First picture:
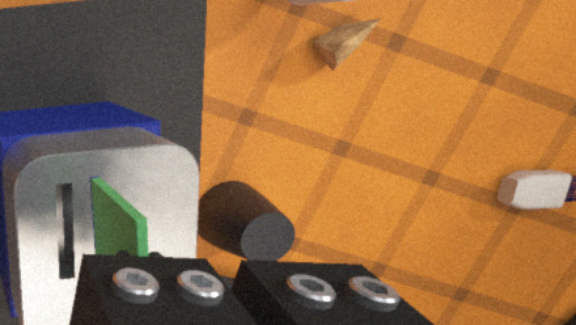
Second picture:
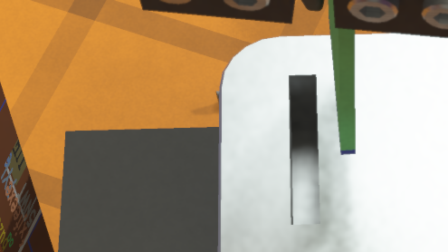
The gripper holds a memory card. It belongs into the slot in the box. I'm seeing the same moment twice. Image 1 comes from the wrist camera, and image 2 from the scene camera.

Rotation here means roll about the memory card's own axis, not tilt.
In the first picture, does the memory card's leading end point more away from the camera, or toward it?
Away
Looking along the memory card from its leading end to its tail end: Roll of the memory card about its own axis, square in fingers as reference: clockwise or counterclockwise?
Clockwise
